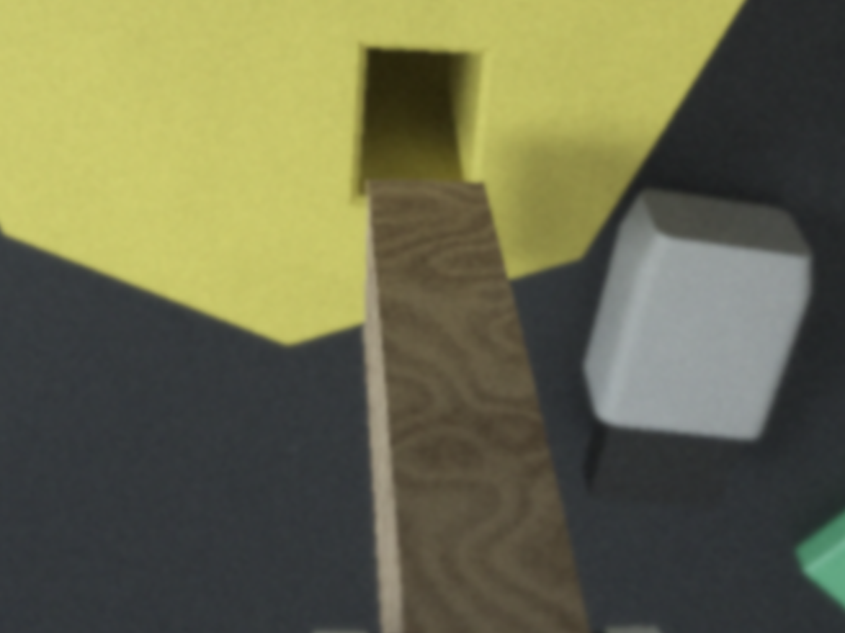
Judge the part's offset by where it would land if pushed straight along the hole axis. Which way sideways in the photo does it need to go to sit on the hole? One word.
right
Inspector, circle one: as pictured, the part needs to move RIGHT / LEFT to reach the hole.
Right
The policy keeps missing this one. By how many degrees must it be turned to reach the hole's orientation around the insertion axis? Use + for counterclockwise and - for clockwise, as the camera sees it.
-2°
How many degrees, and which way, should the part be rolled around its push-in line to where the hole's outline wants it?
2° clockwise.
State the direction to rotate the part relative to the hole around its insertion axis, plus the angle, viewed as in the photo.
clockwise, 2°
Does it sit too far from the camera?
Yes.
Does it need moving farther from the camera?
No.
